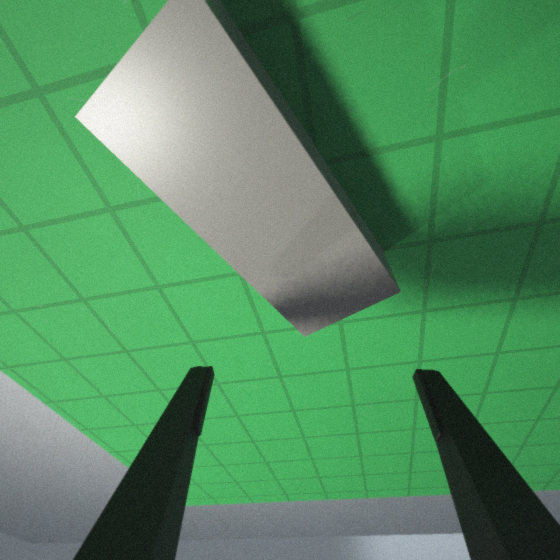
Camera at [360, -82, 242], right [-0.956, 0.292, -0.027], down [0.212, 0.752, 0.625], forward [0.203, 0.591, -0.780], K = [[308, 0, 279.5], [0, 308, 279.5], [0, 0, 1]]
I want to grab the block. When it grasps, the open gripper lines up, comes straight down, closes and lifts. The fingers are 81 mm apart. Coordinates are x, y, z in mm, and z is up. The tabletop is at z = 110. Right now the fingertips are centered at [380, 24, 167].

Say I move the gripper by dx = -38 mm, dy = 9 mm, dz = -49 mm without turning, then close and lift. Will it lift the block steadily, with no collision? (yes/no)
no
